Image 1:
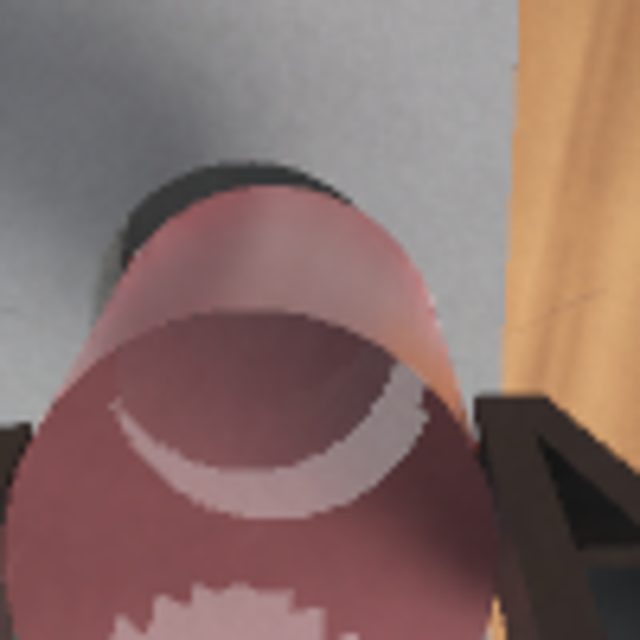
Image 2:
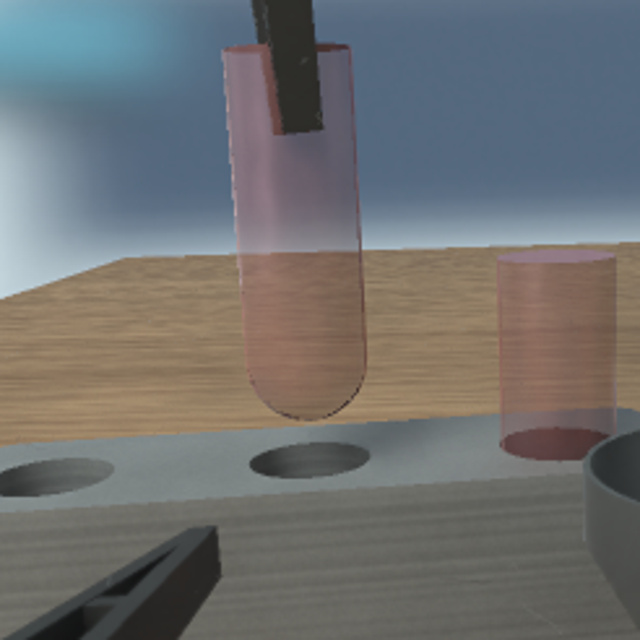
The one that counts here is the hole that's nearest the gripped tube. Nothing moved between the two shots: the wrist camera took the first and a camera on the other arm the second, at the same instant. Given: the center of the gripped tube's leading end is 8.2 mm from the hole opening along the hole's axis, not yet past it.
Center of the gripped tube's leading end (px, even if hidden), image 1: [274, 327]
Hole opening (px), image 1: [246, 316]
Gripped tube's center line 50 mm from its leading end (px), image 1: [257, 491]
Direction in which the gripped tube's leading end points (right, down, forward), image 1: [0.03, -0.04, 1.00]
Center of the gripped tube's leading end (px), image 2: [310, 417]
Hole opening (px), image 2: [310, 459]
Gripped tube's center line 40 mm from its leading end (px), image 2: [296, 187]
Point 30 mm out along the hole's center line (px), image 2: [299, 293]
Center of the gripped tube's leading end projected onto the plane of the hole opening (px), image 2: [313, 462]
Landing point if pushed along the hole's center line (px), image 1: [276, 309]
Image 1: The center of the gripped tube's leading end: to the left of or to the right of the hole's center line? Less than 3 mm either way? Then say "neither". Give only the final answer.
neither
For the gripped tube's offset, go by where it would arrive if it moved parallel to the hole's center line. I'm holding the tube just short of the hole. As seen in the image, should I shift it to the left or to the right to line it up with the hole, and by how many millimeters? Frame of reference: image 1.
To the left, 2.1 mm
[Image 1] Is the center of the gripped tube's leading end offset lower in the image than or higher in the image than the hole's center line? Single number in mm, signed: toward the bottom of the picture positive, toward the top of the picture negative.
-0.5
